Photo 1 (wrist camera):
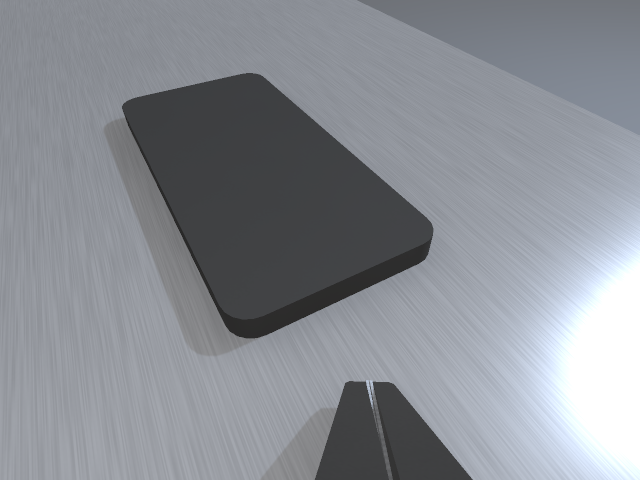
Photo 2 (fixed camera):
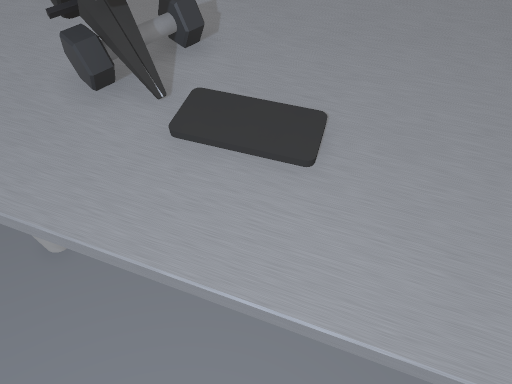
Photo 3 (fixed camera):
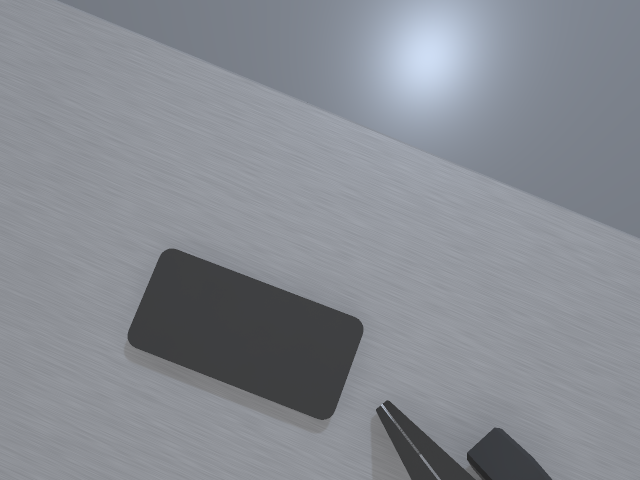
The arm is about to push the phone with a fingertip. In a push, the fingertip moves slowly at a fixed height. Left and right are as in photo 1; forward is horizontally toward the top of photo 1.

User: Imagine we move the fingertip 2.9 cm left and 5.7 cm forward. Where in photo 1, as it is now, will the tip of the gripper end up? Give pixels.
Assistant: [271, 232]

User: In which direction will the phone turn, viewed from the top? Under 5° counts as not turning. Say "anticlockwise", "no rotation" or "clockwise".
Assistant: no rotation
